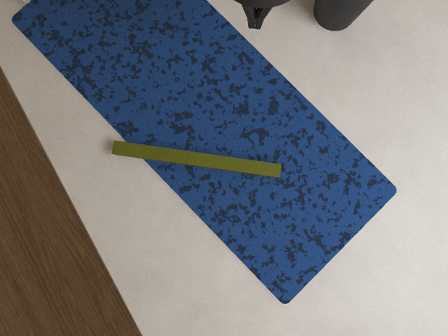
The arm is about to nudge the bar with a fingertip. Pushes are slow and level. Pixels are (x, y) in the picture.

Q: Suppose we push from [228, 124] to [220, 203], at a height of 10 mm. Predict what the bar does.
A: It slides, and turns clockwise by about 35° (seen from above).
